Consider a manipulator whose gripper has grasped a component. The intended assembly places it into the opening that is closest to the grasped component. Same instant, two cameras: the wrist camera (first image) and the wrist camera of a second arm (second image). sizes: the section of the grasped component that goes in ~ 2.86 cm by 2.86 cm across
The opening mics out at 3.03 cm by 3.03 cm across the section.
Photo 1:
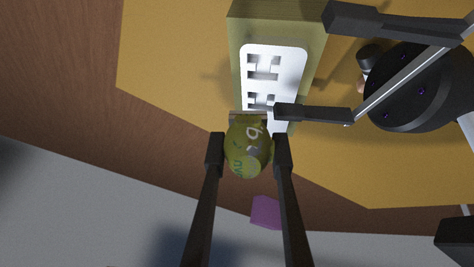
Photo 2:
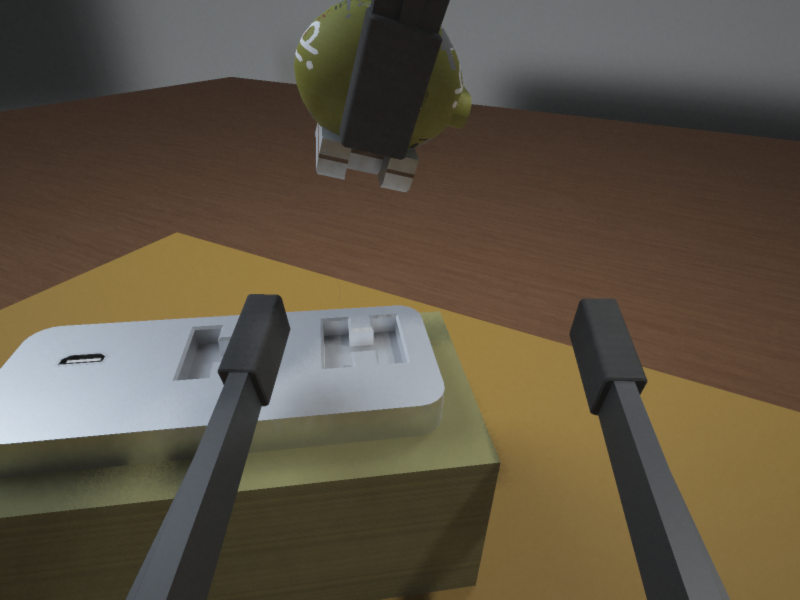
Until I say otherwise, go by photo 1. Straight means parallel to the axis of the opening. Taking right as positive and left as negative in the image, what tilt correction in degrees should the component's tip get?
7°
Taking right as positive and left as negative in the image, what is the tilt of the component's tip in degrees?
-7°
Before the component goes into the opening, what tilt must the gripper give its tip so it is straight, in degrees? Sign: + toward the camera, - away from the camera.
+15°
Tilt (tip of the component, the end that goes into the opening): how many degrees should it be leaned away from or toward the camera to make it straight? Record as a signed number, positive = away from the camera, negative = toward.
-15°
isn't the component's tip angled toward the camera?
no
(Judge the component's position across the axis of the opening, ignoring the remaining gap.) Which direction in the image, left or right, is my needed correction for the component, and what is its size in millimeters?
Right, 3 mm
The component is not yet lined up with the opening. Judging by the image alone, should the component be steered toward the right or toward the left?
Toward the right
